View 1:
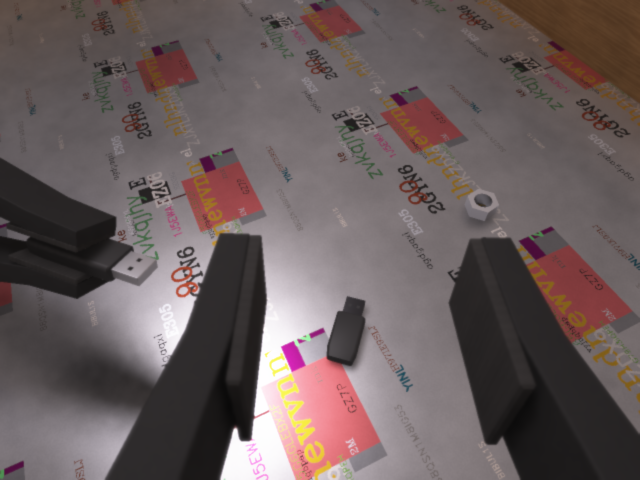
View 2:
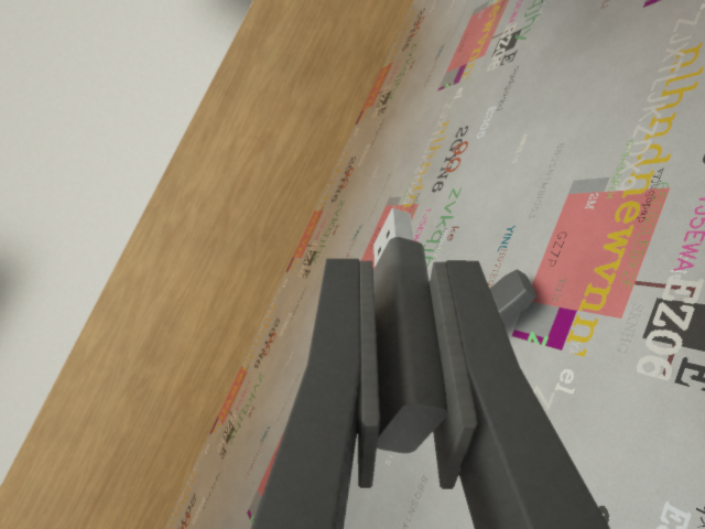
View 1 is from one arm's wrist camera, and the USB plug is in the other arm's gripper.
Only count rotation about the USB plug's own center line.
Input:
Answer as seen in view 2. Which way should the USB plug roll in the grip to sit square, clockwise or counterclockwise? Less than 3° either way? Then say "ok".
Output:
counterclockwise
